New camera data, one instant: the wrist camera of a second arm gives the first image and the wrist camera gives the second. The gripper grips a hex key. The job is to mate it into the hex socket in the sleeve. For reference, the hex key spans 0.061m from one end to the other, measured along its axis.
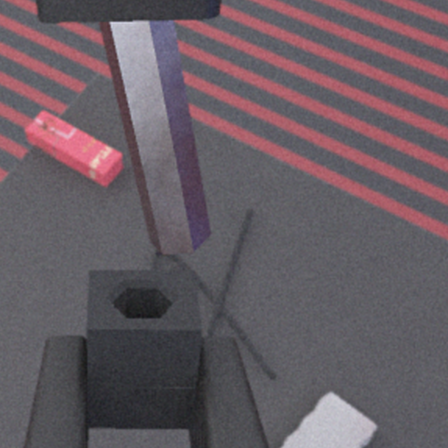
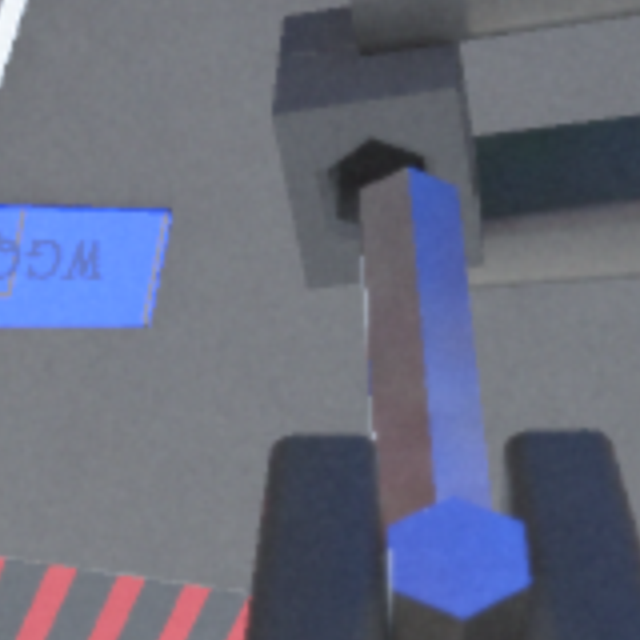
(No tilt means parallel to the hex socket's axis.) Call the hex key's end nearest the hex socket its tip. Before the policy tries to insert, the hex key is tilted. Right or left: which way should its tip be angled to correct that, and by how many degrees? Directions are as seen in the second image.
Right, 3.1 degrees
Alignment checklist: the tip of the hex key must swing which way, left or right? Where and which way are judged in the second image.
right
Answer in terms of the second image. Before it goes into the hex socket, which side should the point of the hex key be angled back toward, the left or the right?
It should be angled back toward the right.
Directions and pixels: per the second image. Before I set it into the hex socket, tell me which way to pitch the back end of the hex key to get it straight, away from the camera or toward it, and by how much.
Toward the camera by 12.9°
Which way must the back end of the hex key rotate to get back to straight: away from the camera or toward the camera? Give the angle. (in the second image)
Toward the camera, 12.9°
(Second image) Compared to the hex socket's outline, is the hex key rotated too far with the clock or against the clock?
with
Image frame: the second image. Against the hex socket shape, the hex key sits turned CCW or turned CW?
CW
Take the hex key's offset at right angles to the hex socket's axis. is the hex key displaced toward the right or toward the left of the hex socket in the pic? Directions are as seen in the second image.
toward the right
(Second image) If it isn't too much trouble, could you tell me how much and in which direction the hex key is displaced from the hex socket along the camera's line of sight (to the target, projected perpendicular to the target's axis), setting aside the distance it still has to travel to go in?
6 mm toward the camera
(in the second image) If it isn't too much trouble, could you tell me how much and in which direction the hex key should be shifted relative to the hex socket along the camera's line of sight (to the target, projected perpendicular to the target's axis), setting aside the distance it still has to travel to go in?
6 mm away from the camera
